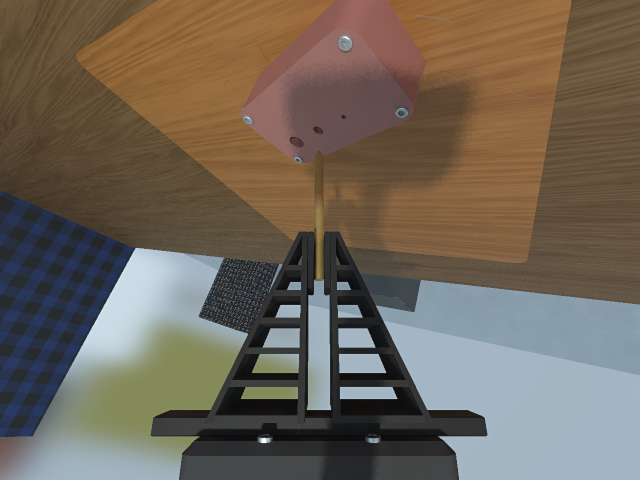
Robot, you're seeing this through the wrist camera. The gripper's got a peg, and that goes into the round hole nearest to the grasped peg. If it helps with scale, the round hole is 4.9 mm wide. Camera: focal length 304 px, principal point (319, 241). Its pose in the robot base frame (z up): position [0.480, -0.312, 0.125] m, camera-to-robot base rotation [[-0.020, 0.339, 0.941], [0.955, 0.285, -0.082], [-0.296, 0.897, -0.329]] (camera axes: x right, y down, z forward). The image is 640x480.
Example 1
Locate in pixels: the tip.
(319, 151)
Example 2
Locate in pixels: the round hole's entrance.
(317, 130)
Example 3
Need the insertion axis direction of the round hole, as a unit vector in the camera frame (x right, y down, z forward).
[0.30, -0.90, 0.33]
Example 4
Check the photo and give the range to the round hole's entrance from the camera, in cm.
16.2 cm
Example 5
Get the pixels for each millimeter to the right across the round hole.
2.0
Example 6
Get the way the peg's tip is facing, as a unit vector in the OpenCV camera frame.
[0.00, -0.94, 0.34]
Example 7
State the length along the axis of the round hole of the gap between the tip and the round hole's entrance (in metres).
0.013 m
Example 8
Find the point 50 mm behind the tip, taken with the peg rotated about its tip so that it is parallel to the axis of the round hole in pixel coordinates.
(283, 246)
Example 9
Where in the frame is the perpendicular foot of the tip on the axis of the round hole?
(309, 152)
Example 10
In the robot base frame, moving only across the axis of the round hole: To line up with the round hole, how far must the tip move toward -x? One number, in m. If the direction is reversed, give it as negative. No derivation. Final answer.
-0.002
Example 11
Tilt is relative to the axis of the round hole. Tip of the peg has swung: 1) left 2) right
1
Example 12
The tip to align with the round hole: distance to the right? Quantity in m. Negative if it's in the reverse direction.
-0.004
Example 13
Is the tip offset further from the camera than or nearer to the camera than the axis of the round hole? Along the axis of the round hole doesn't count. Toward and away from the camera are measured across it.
Nearer
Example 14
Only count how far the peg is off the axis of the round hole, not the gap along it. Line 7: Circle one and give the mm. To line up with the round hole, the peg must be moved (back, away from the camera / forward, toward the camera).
Back, away from the camera, 3 mm
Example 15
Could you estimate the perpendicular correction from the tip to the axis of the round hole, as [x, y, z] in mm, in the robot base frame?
[2.4, -4.7, 0.0]
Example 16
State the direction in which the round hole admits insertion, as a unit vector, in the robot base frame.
[0.00, 0.00, -1.00]
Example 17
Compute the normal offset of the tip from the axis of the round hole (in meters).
0.005 m
